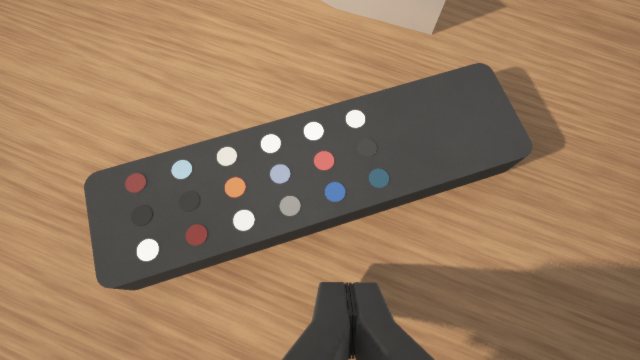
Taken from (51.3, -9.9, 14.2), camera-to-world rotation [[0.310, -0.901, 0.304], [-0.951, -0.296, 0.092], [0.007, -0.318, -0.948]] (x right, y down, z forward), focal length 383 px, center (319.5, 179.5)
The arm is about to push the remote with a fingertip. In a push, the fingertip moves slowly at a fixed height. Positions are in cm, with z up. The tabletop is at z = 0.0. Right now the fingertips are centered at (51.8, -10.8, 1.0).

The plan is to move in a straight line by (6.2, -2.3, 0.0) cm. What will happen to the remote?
It slides, and turns counterclockwise by about 10° (seen from above).
